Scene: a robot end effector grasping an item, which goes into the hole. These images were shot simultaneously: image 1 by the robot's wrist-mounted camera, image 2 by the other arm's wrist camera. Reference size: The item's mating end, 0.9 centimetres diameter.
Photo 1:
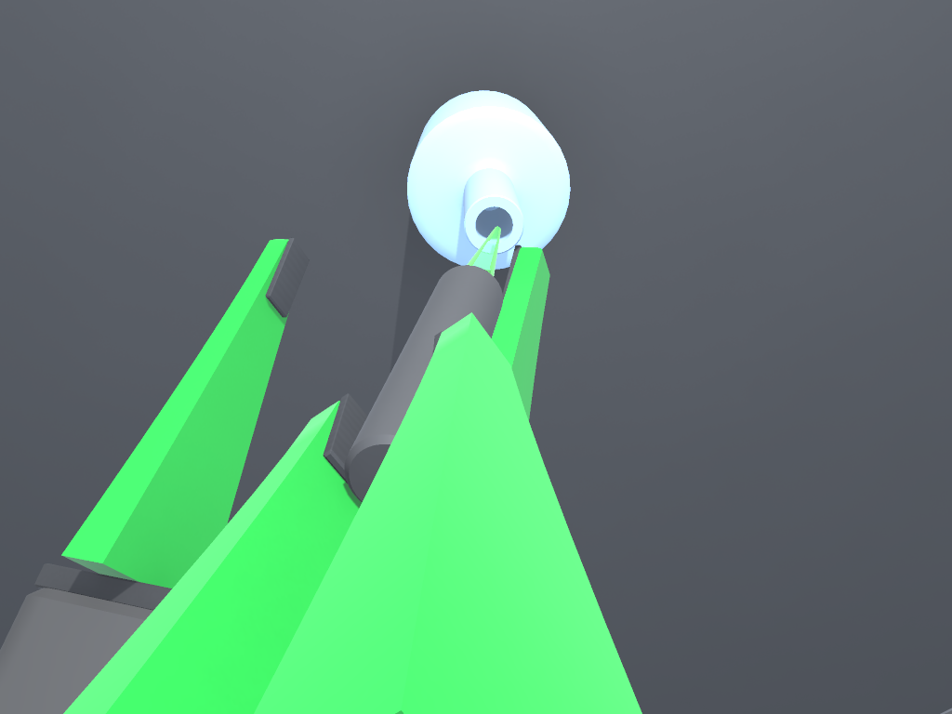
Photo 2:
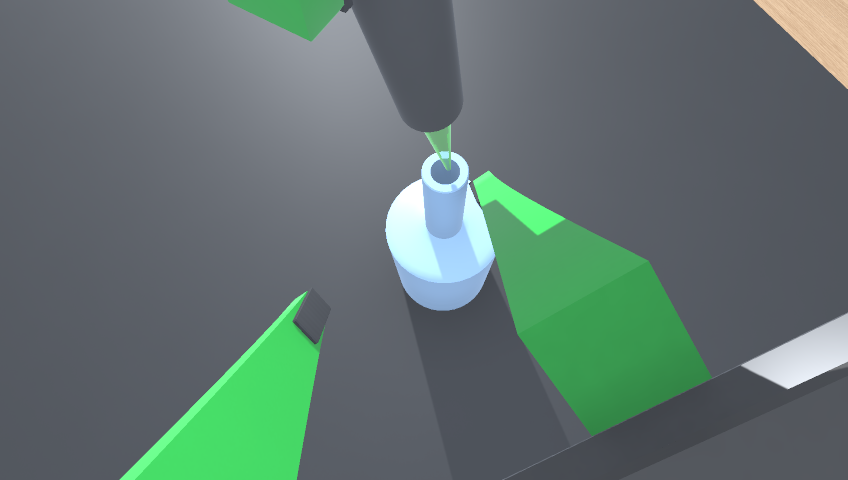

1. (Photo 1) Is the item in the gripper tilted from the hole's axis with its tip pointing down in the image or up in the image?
Up
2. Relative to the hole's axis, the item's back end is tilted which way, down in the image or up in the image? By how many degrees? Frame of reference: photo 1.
Down, 6°
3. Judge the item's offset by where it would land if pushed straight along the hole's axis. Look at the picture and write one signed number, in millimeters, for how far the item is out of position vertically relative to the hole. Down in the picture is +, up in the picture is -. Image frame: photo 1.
+1 mm
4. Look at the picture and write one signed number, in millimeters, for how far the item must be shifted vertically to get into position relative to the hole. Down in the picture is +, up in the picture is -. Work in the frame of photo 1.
-1 mm
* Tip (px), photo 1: (497, 229)
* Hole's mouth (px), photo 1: (494, 225)
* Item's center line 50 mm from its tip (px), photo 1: (463, 309)
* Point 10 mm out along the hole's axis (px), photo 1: (495, 234)
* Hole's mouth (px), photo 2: (445, 171)
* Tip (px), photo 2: (448, 167)
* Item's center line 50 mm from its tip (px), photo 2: (425, 85)
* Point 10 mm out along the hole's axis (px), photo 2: (445, 155)
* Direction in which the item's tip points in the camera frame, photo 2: [0.14, 0.18, 0.97]
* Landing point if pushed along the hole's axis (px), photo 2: (448, 171)
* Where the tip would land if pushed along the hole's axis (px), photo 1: (497, 227)
